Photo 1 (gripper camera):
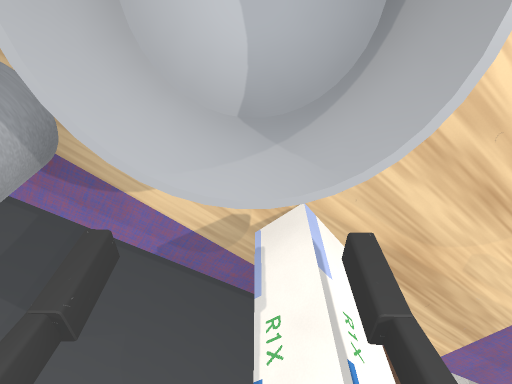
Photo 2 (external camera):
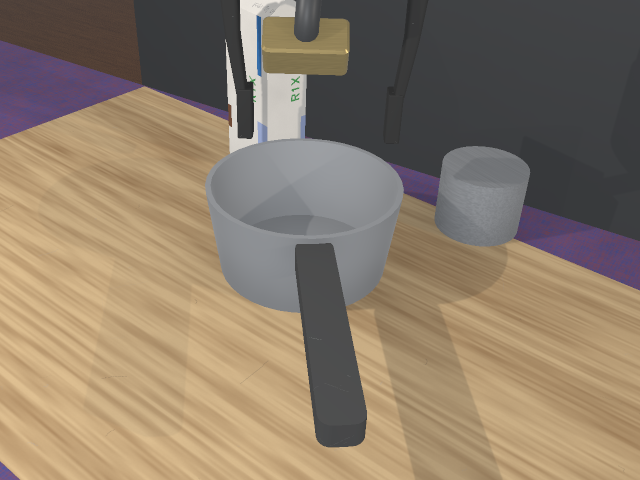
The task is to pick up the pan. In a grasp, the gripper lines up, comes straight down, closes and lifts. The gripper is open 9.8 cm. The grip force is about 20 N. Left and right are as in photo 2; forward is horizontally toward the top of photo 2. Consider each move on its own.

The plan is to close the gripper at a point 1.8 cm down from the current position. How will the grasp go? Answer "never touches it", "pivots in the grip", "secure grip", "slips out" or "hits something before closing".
never touches it

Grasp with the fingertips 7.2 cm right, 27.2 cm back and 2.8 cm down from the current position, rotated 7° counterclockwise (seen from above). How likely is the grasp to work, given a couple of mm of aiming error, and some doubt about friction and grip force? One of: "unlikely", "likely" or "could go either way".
unlikely

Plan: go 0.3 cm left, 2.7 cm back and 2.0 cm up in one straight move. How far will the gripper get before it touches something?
All the way

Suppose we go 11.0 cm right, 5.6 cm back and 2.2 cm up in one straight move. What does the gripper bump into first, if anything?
The pan

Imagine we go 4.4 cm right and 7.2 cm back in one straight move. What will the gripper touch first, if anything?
The pan
